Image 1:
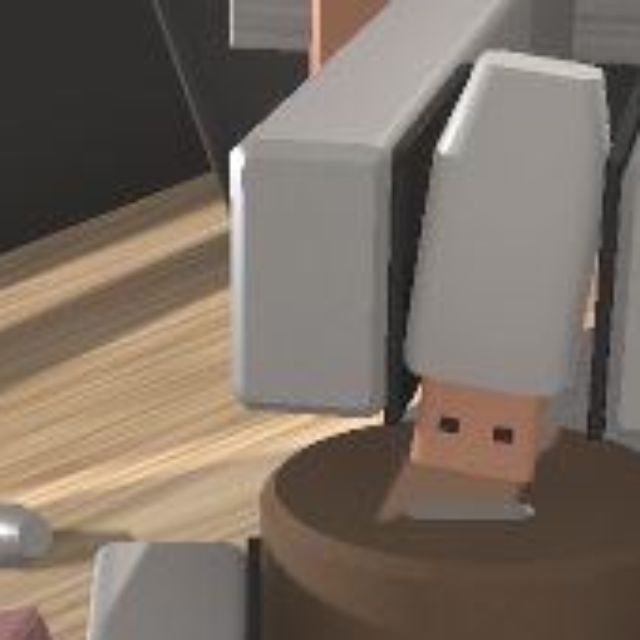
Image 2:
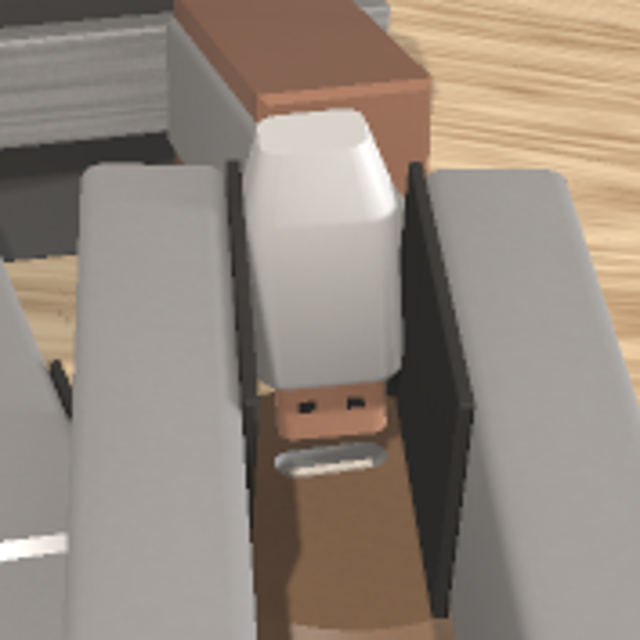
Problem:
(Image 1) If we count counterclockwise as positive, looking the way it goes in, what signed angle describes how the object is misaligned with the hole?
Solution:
-12°

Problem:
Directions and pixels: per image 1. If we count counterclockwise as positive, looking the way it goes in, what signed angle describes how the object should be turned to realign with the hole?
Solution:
12°

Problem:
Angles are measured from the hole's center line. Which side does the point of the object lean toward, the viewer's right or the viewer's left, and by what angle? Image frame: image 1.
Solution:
The viewer's left, 7°
